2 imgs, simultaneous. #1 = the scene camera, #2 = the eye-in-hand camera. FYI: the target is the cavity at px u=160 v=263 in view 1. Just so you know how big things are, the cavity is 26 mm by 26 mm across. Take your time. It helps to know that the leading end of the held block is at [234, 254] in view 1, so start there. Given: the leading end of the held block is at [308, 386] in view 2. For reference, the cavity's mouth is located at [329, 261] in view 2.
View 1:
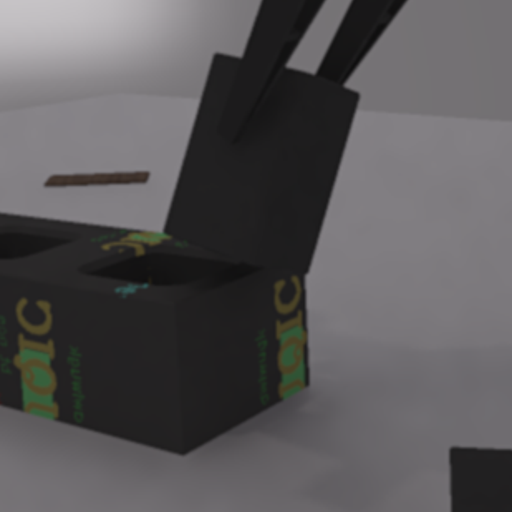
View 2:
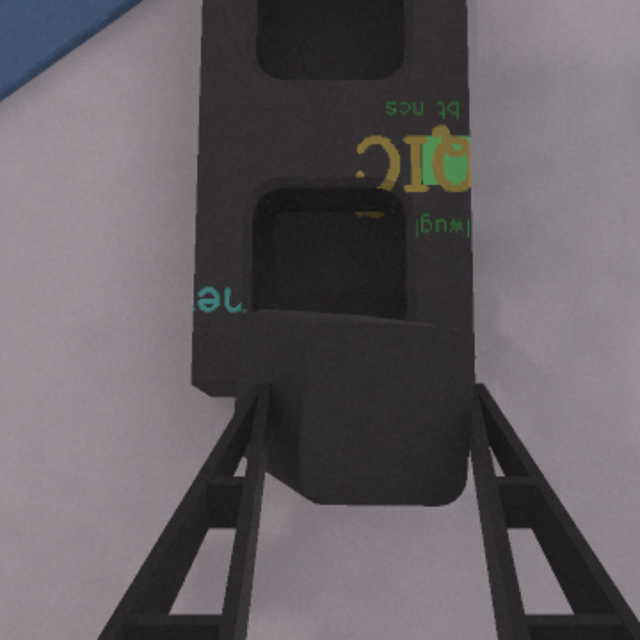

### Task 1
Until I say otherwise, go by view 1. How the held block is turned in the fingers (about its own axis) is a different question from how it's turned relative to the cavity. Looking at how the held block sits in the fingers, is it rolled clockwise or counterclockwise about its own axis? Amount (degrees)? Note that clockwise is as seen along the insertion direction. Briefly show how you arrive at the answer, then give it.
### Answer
Across its tip, its midline runs from [189, 238] to [283, 271]
Square in the fingers, that would run from [186, 237] to [286, 271]
So it's rolled about 4° clockwise
Answer: clockwise, 4°

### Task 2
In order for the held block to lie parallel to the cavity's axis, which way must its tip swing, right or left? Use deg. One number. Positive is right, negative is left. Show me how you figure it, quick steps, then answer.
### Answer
Tip at [234, 254]
30 mm back along its center line: [276, 109]
If it were straight, that would be at [227, 105]
The difference has a component of 50.5 px right
At about 5.15 px/mm, that's 50.5 / 5.15 = 9.8 mm
Its back end leans asin(9.8 / 30) = 19° that way, so its tip points left
Answer: 19

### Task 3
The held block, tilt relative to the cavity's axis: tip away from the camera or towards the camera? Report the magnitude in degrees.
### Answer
towards, 9°

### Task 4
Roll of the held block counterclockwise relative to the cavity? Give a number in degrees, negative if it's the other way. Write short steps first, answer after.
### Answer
Across its tip, its midline runs from [189, 238] to [283, 271]
Matched to the cavity, that would run from [187, 237] to [285, 271]
So it's rolled about 3° clockwise
Answer: -3

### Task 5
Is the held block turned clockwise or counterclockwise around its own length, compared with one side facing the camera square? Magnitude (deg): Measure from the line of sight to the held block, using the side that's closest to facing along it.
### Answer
clockwise, 34°

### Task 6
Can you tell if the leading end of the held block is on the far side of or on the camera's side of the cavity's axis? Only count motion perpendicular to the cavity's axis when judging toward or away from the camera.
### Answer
camera's side
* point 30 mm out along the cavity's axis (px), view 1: [152, 124]
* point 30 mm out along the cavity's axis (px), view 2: [324, 222]
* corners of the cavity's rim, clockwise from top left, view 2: [252, 185], [406, 185], [407, 338], [249, 338]
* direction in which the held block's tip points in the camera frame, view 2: [-0.32, 0.04, 0.95]
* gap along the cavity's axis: 5.2 mm
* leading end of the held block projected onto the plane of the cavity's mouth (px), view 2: [309, 388]
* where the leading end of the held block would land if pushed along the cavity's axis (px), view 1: [236, 279]

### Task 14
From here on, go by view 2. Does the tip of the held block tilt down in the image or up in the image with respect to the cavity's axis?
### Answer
up
